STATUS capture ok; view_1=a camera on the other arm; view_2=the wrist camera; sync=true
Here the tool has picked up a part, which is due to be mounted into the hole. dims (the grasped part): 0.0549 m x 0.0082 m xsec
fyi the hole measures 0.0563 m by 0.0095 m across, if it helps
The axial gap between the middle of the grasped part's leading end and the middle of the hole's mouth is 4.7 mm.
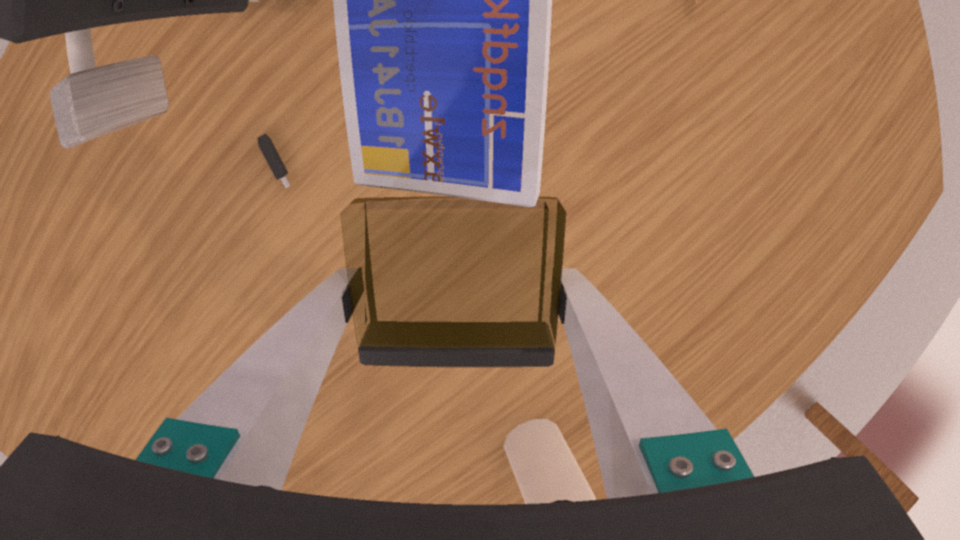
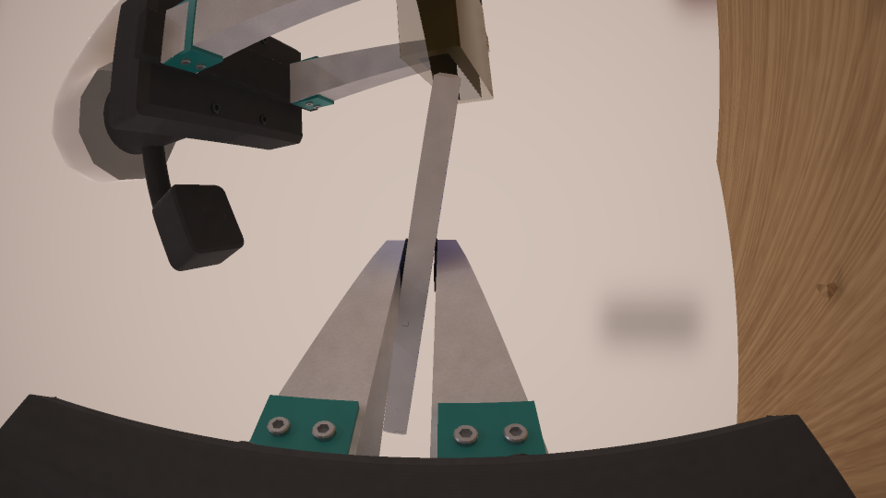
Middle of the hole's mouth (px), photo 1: [453, 203]
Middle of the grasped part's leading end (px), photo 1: [443, 190]
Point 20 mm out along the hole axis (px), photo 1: [452, 137]
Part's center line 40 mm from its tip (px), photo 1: [439, 54]
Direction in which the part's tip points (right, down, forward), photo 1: [0.00, 0.79, 0.61]
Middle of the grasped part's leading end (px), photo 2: [447, 92]
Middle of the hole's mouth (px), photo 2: [455, 81]
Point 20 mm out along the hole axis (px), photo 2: [460, 133]
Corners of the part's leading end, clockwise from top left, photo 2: [439, 72], [456, 75], [453, 106], [441, 104]
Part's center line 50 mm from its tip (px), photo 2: [426, 228]
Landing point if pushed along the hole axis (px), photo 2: [446, 80]
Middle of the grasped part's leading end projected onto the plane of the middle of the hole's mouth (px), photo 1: [444, 206]
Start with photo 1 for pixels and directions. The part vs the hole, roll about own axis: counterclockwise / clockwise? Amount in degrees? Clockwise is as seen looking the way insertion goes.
Clockwise, 15°
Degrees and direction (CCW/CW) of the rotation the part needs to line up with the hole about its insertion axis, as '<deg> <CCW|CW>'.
15 CCW
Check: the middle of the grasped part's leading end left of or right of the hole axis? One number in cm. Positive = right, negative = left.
-0.3
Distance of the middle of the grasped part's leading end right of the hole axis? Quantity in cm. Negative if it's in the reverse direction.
-0.3
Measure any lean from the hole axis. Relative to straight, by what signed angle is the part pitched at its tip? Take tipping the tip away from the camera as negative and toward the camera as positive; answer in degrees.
-14°
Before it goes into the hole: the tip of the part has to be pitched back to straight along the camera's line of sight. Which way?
Toward the lens
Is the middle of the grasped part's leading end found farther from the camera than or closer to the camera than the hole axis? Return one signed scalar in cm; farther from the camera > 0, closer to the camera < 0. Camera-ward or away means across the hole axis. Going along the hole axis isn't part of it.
-0.2
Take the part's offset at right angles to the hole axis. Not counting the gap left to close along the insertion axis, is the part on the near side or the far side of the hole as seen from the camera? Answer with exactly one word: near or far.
near
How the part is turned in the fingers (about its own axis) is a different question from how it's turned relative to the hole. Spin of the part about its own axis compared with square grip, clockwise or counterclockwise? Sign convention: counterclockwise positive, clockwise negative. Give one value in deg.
0
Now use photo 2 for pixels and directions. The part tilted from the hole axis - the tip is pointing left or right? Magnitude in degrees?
Right, 14°
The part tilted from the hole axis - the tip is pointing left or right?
Right
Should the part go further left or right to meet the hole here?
right
